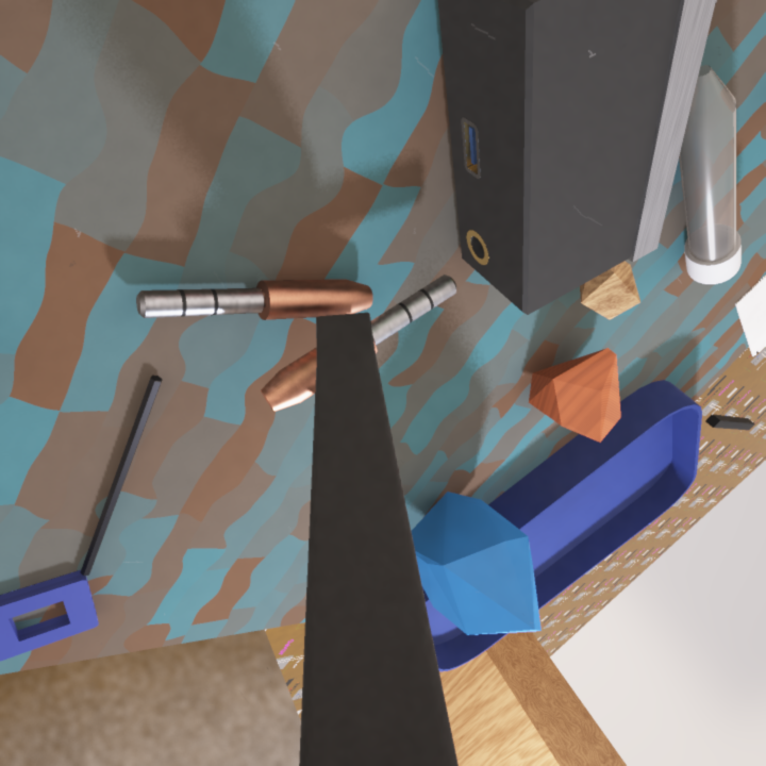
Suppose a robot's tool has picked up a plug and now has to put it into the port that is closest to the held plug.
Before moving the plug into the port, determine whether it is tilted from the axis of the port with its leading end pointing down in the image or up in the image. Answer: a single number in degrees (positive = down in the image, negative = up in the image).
-4
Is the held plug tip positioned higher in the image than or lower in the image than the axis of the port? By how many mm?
5.4 mm lower
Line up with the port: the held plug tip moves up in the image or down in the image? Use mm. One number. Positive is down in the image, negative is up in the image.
-5.4
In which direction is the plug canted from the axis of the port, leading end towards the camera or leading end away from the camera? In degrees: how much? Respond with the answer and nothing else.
4 deg away
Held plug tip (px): x=451, y=282
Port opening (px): x=477, y=247
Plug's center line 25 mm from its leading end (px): x=380, y=328
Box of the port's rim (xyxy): [470, 236, 484, 258]
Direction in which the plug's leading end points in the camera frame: [0.81, -0.54, 0.24]
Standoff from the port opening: 11.4 mm
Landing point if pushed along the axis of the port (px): x=484, y=265
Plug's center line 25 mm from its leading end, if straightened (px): x=376, y=323
